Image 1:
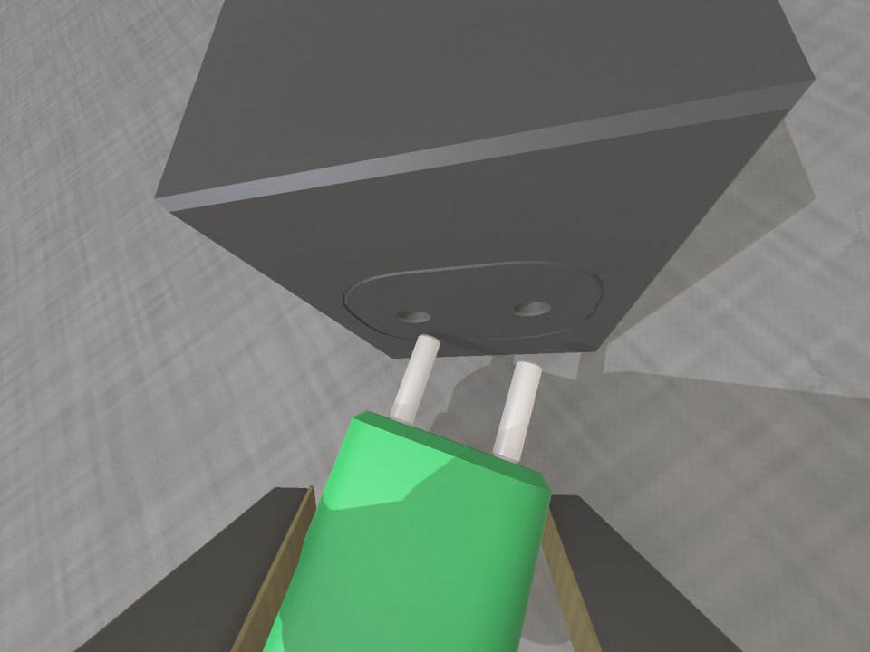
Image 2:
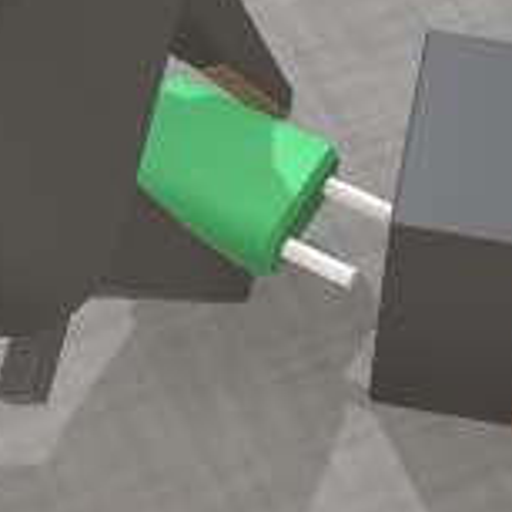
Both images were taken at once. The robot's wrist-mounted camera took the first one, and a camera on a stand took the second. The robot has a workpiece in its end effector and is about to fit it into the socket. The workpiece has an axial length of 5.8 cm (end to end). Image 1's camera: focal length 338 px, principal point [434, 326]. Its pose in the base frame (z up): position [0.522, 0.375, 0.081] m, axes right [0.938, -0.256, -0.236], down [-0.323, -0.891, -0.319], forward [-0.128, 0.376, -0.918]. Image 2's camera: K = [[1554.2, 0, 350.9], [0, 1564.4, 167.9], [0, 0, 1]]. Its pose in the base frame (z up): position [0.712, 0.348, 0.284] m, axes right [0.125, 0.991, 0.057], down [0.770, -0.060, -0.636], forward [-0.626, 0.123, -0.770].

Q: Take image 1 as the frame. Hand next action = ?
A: Tilt the workpiece's tail end 17° right, pivoting on its leading end. Move the workpiece 1.3 mm left and 9.3 mm closer to the camera. Then push it straight in.
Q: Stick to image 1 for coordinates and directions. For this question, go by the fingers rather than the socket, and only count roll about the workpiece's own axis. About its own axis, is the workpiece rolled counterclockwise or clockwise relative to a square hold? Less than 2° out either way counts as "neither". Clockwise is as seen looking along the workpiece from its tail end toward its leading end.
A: counterclockwise
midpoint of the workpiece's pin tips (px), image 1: [477, 350]
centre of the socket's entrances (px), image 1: [469, 313]
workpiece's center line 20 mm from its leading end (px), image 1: [443, 460]
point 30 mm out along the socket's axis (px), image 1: [471, 524]
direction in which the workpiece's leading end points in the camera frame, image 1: [0.32, -0.90, 0.28]
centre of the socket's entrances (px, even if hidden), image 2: [395, 222]
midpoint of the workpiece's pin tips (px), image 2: [374, 247]
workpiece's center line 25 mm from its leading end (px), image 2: [271, 198]
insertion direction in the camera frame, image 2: [0.98, 0.16, -0.06]
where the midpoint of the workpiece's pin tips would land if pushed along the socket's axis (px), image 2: [392, 250]
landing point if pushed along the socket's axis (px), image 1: [477, 331]
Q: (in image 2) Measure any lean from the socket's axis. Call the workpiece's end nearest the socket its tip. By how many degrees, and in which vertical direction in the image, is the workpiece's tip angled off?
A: 15° down
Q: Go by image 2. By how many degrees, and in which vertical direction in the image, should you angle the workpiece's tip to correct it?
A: 15° up
